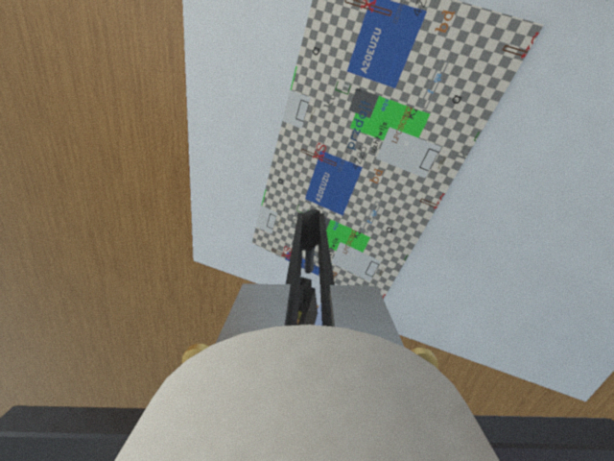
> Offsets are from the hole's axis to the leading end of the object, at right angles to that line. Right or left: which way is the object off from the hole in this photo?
It's off to the right.
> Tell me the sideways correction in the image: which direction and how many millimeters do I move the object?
Left, 3.9 mm
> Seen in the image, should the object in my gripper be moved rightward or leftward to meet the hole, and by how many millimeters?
Leftward, 3.9 mm
